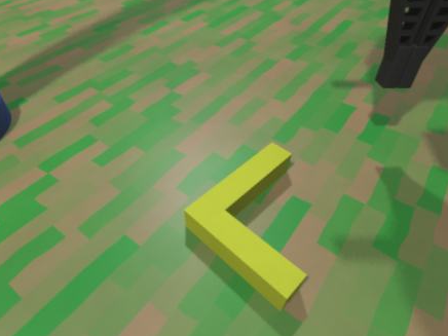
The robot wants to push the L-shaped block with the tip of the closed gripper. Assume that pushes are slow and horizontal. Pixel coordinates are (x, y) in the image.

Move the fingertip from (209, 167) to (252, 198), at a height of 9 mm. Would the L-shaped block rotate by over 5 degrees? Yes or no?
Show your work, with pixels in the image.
In the image, it goes mostly right.
The center of mass is at (244, 213).
The push's line passes above the center of mass.
Pushing right, above the center of mass, turns it clockwise.
Answer: Yes
